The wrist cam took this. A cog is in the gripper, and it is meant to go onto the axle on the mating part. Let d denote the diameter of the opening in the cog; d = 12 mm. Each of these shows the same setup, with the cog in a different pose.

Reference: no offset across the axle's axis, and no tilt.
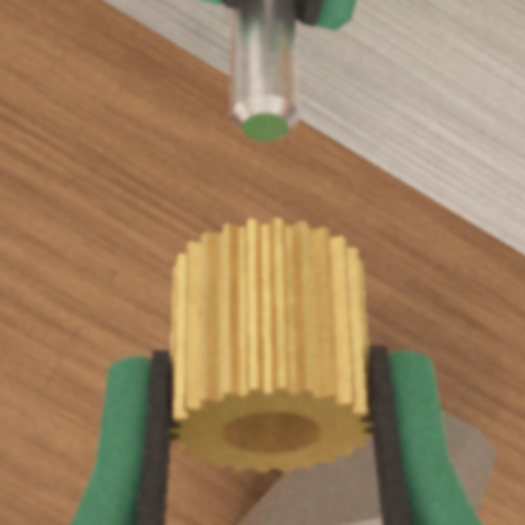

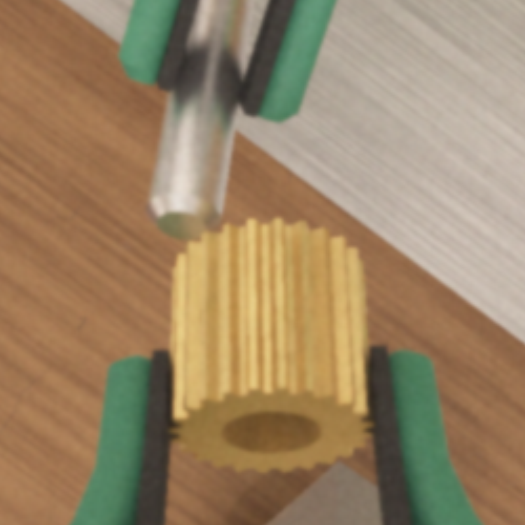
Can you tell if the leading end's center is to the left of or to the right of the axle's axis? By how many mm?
11.7 mm right
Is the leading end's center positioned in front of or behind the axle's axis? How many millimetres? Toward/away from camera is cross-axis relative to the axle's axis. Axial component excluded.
3.8 mm behind
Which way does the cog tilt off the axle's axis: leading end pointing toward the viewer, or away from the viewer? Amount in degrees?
0.9° away
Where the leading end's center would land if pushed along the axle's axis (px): (270, 255)
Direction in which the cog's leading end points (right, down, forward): [-0.01, -0.87, 0.49]

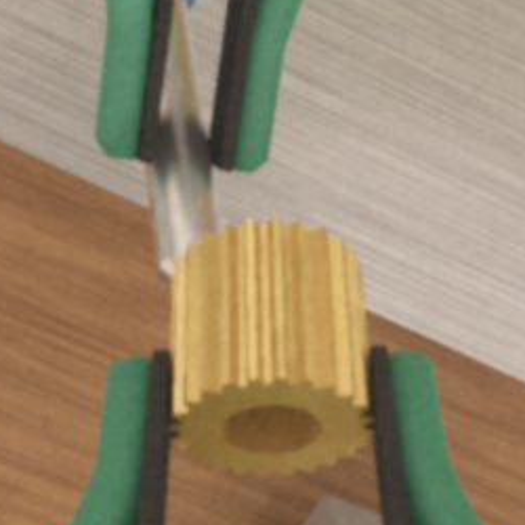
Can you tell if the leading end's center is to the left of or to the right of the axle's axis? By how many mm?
9.6 mm right
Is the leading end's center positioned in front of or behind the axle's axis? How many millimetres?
5.3 mm in front
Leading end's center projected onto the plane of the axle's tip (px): (261, 245)
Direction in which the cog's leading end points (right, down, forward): [-0.02, -0.83, 0.55]

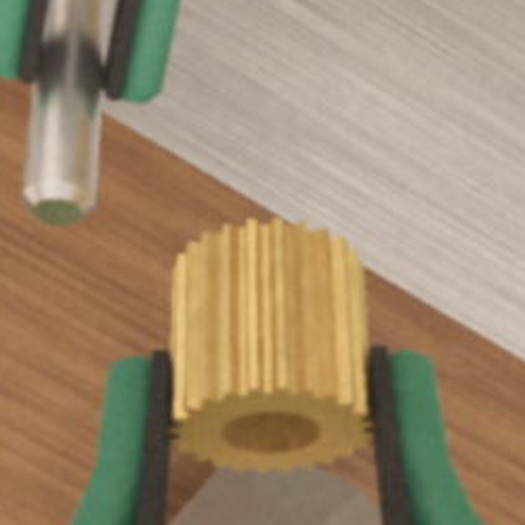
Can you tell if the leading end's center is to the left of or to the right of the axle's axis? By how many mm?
27.2 mm right
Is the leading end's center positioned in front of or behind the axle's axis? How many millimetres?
0.2 mm behind
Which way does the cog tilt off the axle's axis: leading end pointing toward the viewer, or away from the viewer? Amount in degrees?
0.5° away
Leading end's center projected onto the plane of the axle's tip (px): (267, 220)
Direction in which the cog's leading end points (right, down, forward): [-0.01, -0.87, 0.49]

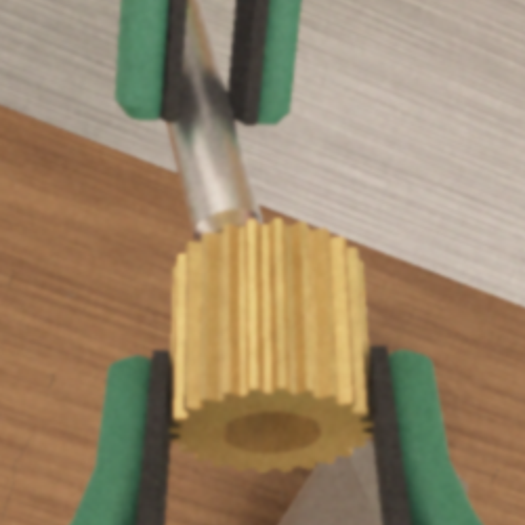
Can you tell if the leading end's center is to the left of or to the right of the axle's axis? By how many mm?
3.6 mm right
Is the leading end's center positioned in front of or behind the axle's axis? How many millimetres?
3.2 mm in front
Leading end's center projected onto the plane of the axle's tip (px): (253, 219)
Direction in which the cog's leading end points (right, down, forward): [-0.01, -0.87, 0.49]

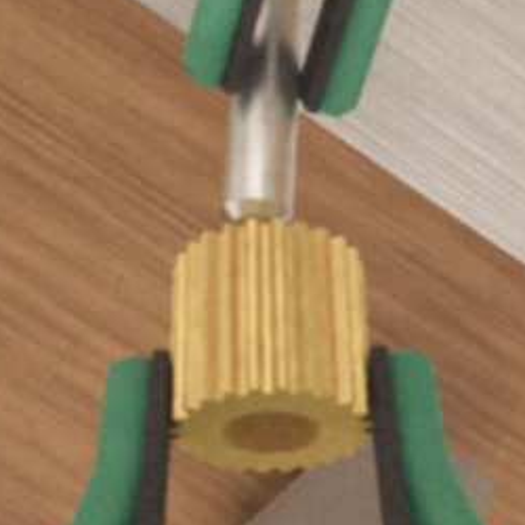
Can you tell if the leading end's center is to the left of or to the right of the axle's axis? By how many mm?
2.0 mm right
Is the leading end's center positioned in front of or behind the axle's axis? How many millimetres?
2.0 mm in front
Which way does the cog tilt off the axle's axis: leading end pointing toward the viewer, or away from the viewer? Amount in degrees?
5.5° away
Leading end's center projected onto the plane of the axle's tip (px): (271, 220)
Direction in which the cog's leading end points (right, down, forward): [-0.01, -0.87, 0.49]

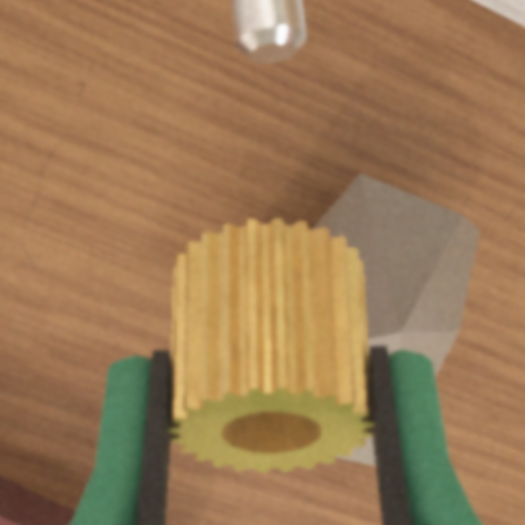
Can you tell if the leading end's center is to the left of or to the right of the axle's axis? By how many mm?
4.3 mm left
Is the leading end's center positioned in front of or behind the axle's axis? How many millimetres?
0.6 mm behind
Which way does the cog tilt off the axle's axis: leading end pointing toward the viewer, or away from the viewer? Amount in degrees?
19.0° away
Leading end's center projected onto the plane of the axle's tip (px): (240, 59)
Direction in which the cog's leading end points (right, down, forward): [-0.01, -0.87, 0.49]

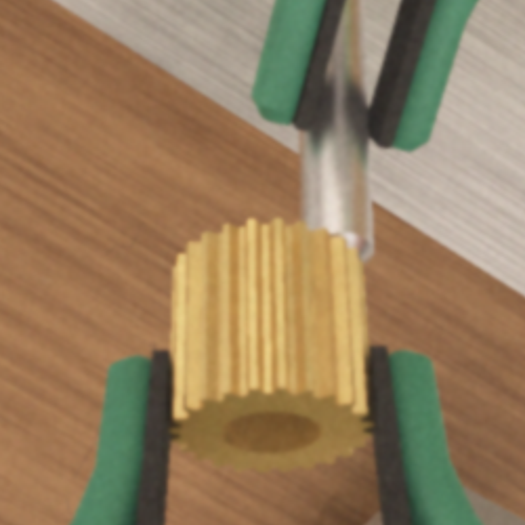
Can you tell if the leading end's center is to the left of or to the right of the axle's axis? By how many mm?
8.8 mm left
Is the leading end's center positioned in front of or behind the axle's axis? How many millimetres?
0.4 mm behind
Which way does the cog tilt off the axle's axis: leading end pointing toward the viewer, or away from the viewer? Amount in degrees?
0.8° away
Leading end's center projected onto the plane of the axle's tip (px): (268, 265)
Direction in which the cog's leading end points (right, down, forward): [-0.01, -0.87, 0.49]
